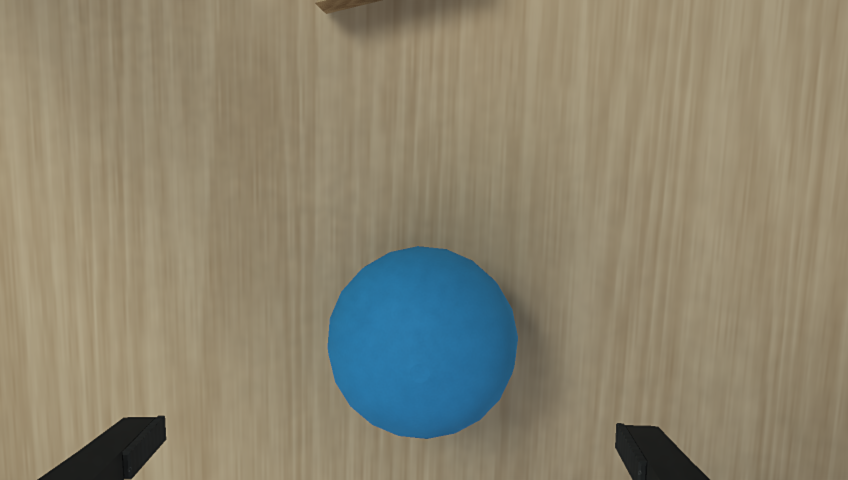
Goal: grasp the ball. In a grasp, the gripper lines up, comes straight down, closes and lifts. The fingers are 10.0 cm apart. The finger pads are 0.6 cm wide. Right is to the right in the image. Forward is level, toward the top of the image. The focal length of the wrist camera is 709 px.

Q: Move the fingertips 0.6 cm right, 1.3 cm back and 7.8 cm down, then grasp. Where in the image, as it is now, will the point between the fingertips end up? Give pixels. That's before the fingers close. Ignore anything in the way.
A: (423, 370)

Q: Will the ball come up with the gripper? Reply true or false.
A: false
